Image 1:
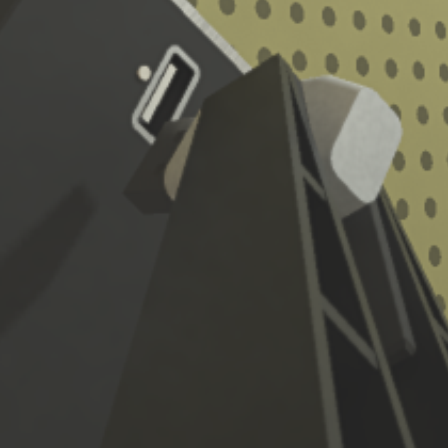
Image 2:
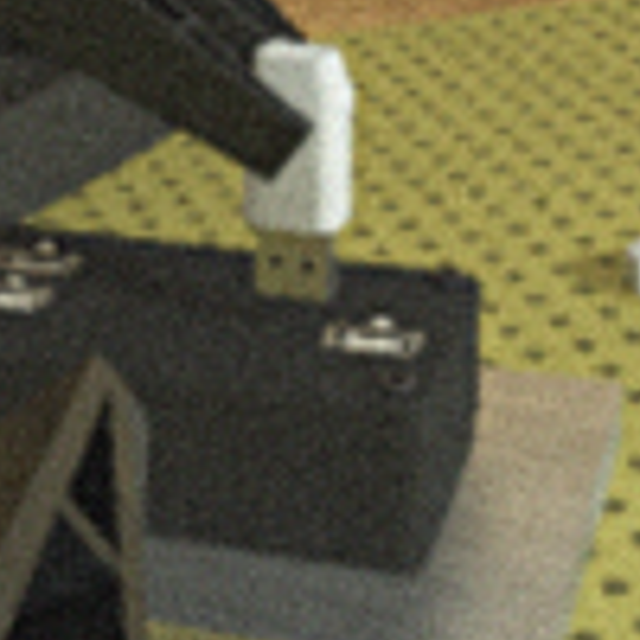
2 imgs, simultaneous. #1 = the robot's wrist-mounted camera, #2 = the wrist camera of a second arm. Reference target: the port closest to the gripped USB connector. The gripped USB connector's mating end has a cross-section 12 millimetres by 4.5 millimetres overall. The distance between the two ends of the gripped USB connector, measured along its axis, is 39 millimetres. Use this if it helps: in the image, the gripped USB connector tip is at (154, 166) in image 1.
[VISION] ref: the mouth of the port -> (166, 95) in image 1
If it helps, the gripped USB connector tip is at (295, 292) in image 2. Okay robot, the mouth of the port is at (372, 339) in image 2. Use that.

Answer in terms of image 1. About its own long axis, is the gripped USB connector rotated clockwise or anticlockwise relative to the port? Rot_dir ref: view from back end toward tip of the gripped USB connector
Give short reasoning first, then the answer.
Across its tip, its midline runs from (132, 204) to (176, 131)
Matched to the port, that would run from (134, 206) to (173, 129)
So it's rolled about 4° clockwise
Answer: Clockwise
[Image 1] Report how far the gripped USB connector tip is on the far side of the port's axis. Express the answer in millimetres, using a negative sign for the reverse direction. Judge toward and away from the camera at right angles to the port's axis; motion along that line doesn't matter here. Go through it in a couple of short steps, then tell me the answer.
Image 1: tip at (154, 166), port at (166, 95)
Image 2: tip at (295, 292), port at (372, 339)
Let g be the gap along the axis, d the offset away from image 1's camera, and s the offset downward in image 1
s ≈ 9.5 mm
In image 1 it looks -2.5 mm out along the axis: 0.64 g + 0.77 d - 0.04 s = -2.5
In image 2 it looks 7.4 mm out along the axis: 0.88 g - 0.43 d - 0.2 s = 7.4
Solving: g = 6.6 mm, d = -8.2 mm
Answer: -8.2
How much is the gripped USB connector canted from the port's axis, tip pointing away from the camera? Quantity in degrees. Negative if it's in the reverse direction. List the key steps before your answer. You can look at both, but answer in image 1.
If it were straight, the gripped USB connector would be seen about 39° from end-on
It's seen about 35° from end-on
Its back end leans 39 - 35 = 4° nearer to the camera, so its tip points further from the camera
Answer: 4
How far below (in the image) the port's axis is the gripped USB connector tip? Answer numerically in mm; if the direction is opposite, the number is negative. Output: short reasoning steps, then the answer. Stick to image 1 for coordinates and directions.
Tip at (154, 166), port at (166, 95)
Gap along the axis ≈ 6.5 mm
Pushed straight in, it lands at (125, 167)
Its miss has a component of 68.9 px toward the bottom of the picture
Scale that way ≈ 7.25 px/mm
Offset = 68.9 / 7.25 = 9.5 mm
Answer: 9.5
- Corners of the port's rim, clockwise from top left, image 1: (174, 50), (195, 72), (159, 143), (136, 121)
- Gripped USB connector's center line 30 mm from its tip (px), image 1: (308, 150)
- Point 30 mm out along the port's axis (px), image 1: (319, 80)
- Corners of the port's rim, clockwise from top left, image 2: (337, 327), (415, 336), (408, 351), (328, 342)
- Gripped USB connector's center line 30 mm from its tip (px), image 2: (297, 108)
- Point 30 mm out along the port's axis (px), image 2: (372, 162)
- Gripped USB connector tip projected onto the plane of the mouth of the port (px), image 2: (295, 328)
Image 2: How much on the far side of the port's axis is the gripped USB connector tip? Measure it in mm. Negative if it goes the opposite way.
3.7
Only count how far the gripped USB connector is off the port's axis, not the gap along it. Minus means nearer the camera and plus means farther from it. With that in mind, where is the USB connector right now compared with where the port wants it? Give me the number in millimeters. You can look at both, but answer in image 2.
+3.7 mm
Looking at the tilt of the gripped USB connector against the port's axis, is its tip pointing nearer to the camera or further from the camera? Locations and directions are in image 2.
Nearer
